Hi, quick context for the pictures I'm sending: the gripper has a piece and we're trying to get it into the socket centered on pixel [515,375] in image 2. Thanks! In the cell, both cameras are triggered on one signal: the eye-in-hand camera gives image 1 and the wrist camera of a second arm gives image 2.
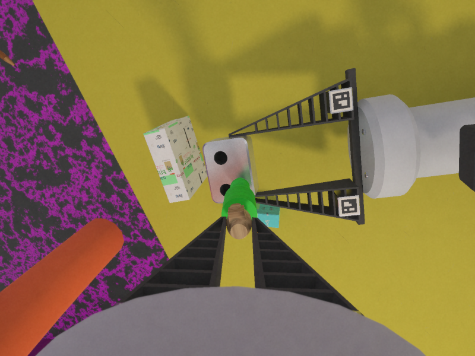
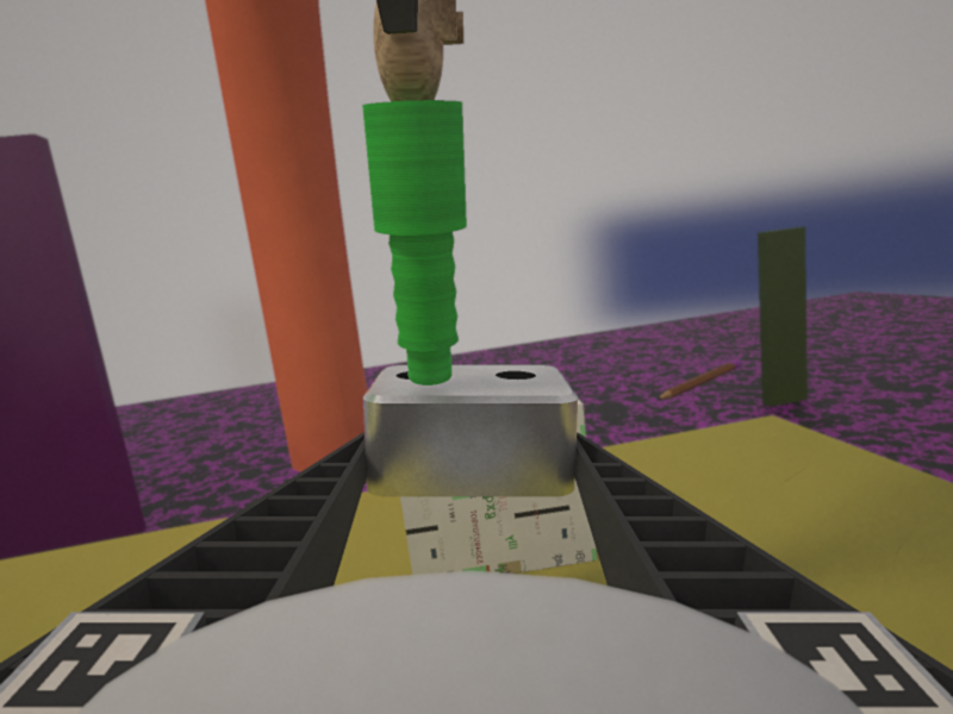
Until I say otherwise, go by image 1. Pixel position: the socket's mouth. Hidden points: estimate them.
(220, 158)

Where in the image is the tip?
(240, 183)

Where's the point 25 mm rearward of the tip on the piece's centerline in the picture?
(239, 193)

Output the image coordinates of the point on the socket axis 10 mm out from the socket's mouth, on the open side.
(217, 160)

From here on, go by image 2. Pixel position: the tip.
(430, 376)

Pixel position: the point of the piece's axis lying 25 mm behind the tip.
(424, 282)

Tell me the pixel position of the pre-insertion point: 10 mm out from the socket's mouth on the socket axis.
(516, 340)

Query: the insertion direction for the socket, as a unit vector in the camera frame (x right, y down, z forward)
[0.00, 0.98, 0.19]

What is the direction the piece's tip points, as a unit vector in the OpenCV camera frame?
[0.03, 0.93, 0.37]

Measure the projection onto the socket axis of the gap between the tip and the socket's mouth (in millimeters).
2.6

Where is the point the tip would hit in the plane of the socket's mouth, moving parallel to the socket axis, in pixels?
(430, 386)

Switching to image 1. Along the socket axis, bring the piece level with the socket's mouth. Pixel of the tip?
(240, 183)

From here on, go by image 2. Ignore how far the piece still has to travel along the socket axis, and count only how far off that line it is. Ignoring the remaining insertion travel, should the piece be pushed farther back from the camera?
Yes.

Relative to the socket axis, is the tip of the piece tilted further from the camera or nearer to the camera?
further

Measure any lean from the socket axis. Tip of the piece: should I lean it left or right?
Left.

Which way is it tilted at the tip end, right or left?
right

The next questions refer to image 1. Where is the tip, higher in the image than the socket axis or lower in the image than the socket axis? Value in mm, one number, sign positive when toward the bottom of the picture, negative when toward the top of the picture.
20.6

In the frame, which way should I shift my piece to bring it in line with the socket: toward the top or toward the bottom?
top
